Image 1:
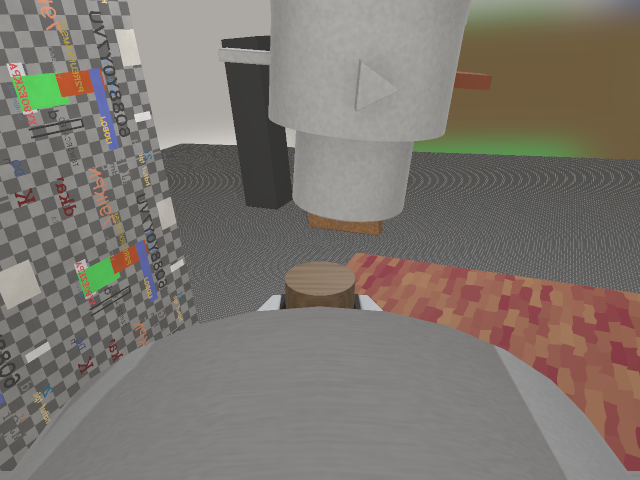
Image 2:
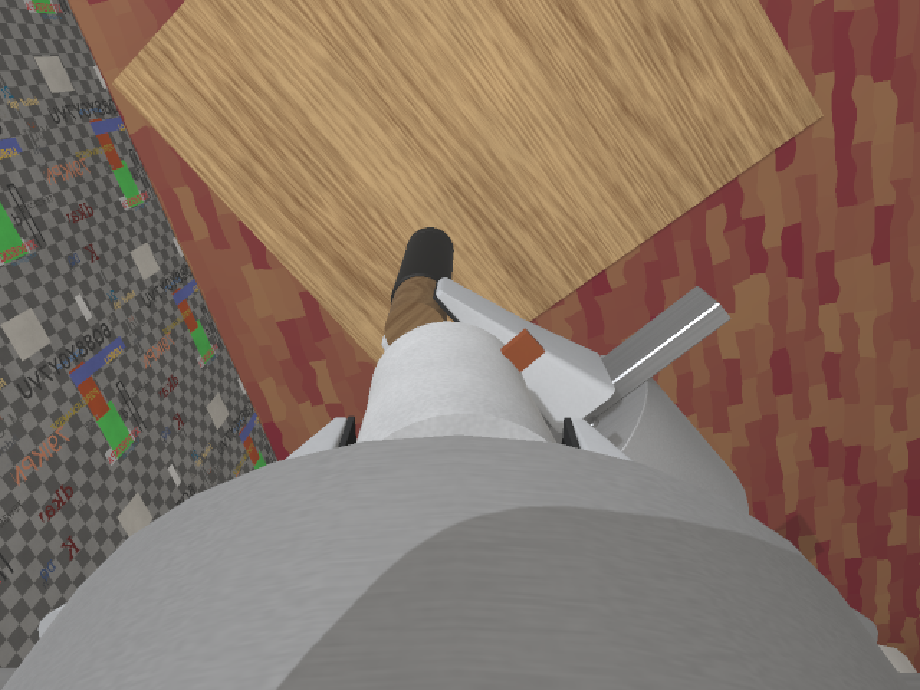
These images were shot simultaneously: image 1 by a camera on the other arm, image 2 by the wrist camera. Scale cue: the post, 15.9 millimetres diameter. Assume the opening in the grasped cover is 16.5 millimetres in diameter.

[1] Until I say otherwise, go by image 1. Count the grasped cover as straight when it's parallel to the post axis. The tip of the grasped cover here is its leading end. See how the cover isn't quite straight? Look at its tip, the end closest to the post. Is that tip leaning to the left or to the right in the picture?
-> Left

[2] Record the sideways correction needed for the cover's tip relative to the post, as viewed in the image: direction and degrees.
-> Right, 4°

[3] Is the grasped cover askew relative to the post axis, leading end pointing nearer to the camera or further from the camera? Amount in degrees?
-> 1° further

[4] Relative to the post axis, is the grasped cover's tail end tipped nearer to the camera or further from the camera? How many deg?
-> 1° nearer

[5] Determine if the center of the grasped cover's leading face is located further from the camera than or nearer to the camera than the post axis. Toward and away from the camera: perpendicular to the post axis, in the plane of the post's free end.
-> Nearer

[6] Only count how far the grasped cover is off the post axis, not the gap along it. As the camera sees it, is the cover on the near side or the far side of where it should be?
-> the near side
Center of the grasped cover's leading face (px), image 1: x=347, y=201
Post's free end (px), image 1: x=320, y=277
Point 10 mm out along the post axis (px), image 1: x=320, y=236
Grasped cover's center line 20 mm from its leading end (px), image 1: x=358, y=95
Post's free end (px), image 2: x=415, y=331
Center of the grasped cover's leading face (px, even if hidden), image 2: x=444, y=366
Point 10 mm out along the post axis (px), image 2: x=412, y=346
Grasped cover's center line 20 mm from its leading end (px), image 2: x=448, y=403
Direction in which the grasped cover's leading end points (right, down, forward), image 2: [-0.06, -0.34, 0.94]
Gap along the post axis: 20 mm
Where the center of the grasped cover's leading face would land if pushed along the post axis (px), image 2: x=446, y=334
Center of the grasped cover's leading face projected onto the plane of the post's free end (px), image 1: x=345, y=290

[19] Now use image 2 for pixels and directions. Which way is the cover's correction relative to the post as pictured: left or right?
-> Left

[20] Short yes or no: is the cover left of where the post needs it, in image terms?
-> No

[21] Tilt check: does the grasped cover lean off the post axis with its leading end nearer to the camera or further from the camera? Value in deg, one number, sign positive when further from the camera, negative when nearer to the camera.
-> 3

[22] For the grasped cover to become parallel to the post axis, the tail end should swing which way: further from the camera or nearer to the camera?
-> Further
